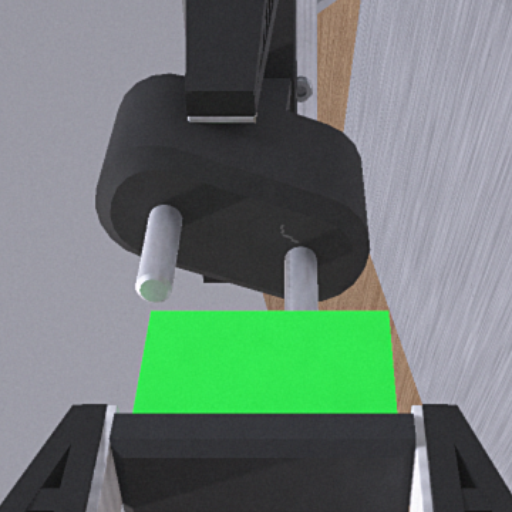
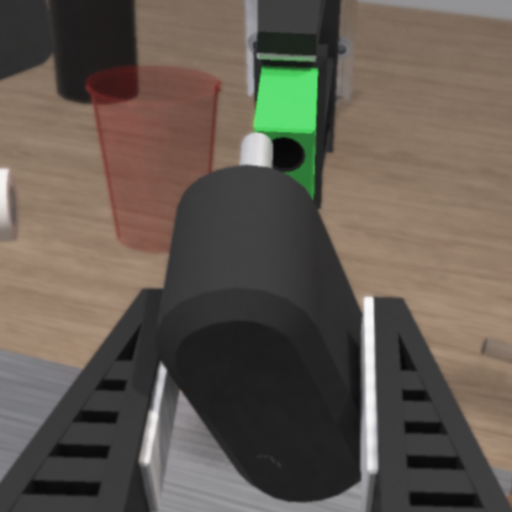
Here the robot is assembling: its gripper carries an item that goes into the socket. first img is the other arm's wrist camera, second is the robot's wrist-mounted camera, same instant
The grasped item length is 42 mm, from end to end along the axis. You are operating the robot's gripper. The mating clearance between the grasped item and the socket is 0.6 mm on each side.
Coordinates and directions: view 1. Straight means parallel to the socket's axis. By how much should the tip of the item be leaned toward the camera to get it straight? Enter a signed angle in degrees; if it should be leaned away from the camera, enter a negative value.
-2.0°

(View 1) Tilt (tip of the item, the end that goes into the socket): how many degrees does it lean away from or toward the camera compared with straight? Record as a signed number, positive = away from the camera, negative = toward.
-2.0°

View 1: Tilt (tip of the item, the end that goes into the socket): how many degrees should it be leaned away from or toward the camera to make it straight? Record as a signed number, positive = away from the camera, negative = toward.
2.0°

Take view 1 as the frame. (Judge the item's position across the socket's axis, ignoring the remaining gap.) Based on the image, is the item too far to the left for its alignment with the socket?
Yes

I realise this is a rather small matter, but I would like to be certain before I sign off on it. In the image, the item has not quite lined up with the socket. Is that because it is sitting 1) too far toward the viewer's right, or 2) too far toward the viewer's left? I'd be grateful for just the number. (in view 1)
2
